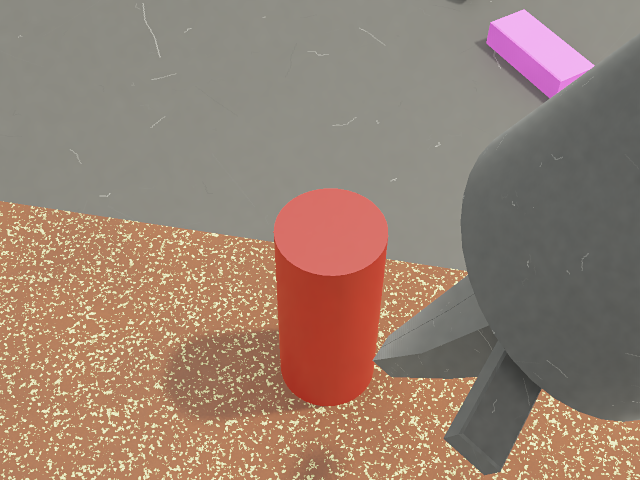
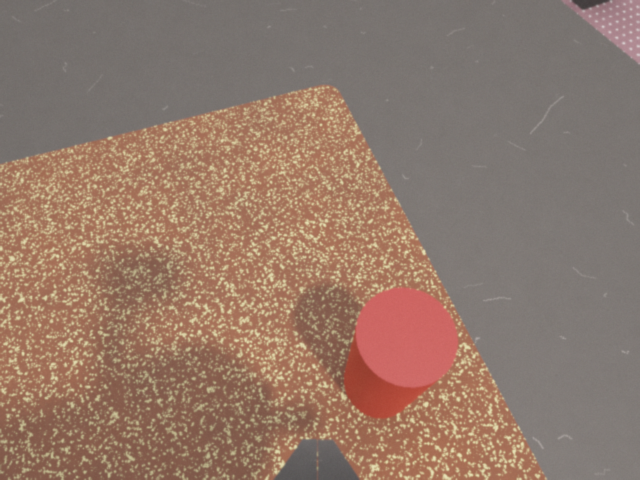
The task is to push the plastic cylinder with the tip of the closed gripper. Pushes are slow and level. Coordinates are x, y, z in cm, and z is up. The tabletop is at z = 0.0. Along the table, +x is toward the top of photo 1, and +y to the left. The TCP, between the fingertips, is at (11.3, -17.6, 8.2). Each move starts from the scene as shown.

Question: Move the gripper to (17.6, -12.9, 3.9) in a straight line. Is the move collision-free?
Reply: No

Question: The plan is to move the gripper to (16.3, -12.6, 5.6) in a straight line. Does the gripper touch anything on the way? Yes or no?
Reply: Yes

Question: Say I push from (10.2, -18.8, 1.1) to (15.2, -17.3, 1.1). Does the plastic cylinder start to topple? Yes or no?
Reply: No
